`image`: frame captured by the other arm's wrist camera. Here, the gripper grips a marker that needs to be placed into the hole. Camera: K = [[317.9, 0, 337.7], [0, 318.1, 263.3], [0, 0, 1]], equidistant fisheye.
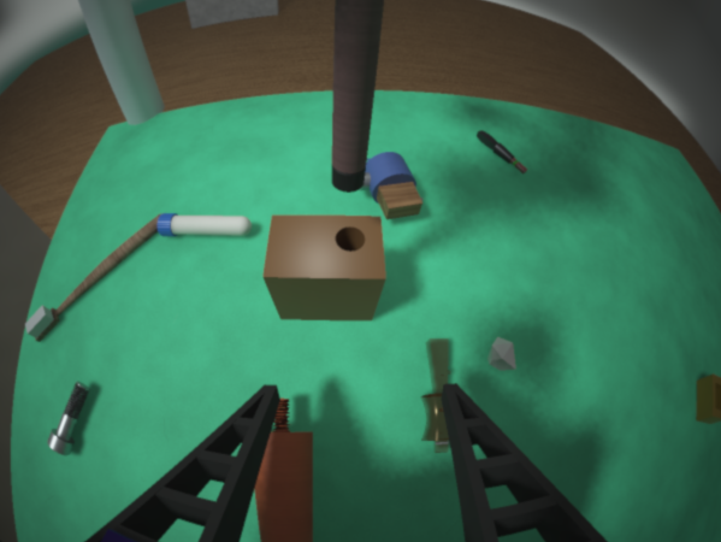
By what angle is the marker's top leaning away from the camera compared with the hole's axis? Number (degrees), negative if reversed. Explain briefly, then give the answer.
Bottom at [347, 183]
50 mm back along its center line: [356, 45]
If it were straight, that would be at [355, 47]
The difference has a component of 2.9 px further from the camera
At about 1.32 px/mm, that's 2.9 / 1.32 = 2.2 mm
Its top leans asin(2.2 / 50) = 3° that way, so its bottom points nearer to the camera
So: 3

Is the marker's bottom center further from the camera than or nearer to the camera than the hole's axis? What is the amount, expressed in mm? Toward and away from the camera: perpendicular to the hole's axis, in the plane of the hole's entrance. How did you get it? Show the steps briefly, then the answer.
Bottom at [347, 183], hole at [350, 238]
Gap along the axis ≈ 27.1 mm
Pushed straight in, it lands at [344, 228]
Its miss has a component of 10.0 px further from the camera
Scale that way ≈ 1.96 px/mm
Offset = 10.0 / 1.96 = 5.1 mm
So: 5.1 mm further

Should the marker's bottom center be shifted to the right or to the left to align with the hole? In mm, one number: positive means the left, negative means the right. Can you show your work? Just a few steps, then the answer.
Bottom at [347, 183], hole at [350, 238]
Gap along the axis ≈ 27.1 mm
Pushed straight in, it lands at [344, 228]
Its miss has a component of 6.0 px to the left
Scale that way ≈ 2.41 px/mm
Offset = 6.0 / 2.41 = 2.5 mm
So: -2.5
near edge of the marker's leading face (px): [346, 192]
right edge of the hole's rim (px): [365, 239]
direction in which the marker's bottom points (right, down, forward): [-0.03, 0.54, 0.84]
